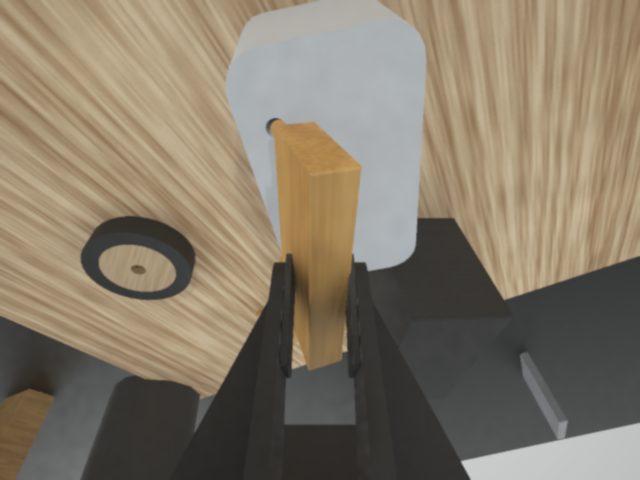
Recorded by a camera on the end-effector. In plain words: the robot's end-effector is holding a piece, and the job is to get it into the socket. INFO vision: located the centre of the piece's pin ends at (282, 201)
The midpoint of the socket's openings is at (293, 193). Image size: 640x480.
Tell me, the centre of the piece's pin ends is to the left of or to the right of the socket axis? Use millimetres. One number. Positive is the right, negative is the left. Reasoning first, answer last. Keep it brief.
Leading end at (282, 201), socket at (293, 193)
Gap along the axis ≈ 6.2 mm
Pushed straight in, it lands at (282, 190)
Its miss has a component of 11.4 px to the left
Scale that way ≈ 2.97 px/mm
Offset = 11.4 / 2.97 = 3.8 mm
Answer: -3.8

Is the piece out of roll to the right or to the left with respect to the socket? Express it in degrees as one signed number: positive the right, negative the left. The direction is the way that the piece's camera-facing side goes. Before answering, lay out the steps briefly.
Across its leading end, its midline runs from (275, 202) to (289, 200)
Matched to the socket, that would run from (275, 204) to (289, 199)
So it's rolled about 12° to the right
Answer: 12

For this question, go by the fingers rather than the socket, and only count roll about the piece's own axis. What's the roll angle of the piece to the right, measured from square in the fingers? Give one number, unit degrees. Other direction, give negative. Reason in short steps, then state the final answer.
Across its leading end, its midline runs from (275, 202) to (289, 200)
Square in the fingers, that would run from (275, 203) to (289, 200)
So it's rolled about 1° to the right
Answer: 1

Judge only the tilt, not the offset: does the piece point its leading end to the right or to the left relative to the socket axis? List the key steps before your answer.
Leading end at (282, 201)
30 mm back along its center line: (312, 259)
If it were straight, that would be at (283, 272)
The difference has a component of 29.5 px to the right
At about 3.93 px/mm, that's 29.5 / 3.93 = 7.5 mm
Its back end leans asin(7.5 / 30) = 14° that way, so its leading end points to the left
Answer: Left

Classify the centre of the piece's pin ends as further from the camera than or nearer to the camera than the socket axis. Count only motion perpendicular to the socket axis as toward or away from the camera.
Nearer

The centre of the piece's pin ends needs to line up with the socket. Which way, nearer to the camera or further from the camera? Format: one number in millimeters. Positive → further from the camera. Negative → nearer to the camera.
1.4

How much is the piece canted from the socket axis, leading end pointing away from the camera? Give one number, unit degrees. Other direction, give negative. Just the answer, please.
6

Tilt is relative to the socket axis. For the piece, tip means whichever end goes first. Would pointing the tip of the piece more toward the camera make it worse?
No
